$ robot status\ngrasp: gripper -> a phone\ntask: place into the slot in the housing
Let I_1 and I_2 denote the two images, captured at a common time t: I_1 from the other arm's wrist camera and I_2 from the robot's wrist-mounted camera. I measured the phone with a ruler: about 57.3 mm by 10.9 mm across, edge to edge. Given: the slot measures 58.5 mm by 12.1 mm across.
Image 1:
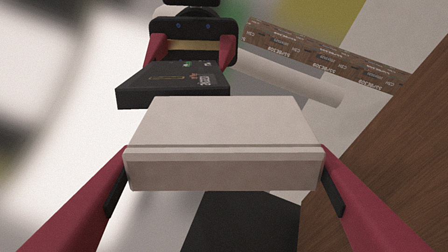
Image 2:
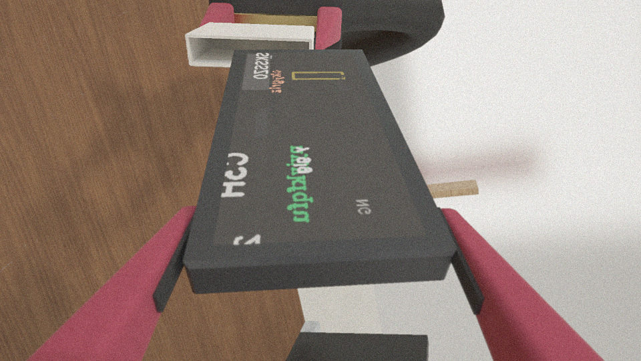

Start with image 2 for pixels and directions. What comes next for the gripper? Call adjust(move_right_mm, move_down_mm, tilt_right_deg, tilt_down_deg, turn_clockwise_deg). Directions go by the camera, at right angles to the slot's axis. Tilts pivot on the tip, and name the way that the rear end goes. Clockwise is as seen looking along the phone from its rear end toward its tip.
adjust(-25.1, -0.8, -5, -10, 1)
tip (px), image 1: x=174, y=98
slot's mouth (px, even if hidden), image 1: x=223, y=111
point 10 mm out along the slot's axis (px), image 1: x=223, y=102
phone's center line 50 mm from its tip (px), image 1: x=179, y=80
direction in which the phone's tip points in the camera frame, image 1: [0.10, 0.35, -0.93]
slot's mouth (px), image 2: x=249, y=52
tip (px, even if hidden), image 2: x=299, y=60
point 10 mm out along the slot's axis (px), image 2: x=246, y=56
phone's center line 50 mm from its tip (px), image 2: x=305, y=114
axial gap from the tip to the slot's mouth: 14 mm
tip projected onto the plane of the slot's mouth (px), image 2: x=300, y=54
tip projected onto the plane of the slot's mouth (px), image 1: x=168, y=111
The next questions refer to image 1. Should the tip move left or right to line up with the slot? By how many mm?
right, 24 mm
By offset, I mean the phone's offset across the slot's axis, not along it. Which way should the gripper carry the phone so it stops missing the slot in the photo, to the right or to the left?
It should carry it to the right.
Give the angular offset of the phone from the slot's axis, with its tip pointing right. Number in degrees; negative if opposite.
3
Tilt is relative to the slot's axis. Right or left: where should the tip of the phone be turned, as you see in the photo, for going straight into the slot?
left
